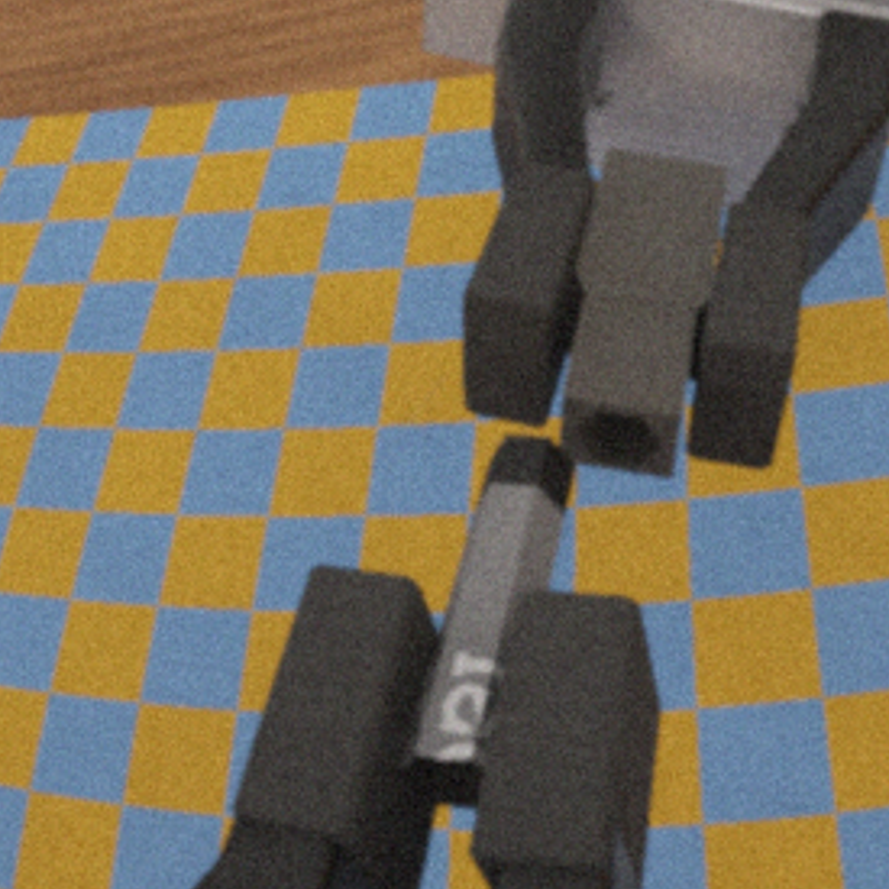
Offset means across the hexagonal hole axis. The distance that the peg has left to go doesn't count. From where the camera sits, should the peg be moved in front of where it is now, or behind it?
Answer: behind

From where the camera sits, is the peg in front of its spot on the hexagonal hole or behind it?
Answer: in front

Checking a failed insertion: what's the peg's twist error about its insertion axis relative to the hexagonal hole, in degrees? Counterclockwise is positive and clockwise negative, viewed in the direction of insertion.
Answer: 10°

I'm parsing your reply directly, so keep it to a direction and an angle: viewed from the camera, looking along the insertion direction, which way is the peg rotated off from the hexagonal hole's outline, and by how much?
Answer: counterclockwise 10°

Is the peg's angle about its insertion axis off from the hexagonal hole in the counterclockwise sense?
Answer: Yes.

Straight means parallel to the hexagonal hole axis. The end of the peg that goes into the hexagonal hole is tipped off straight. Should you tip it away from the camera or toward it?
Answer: toward

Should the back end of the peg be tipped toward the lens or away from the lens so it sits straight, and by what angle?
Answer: Away from the lens, 6°

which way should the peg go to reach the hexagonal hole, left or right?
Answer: right

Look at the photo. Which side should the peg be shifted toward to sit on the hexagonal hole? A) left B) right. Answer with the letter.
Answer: B
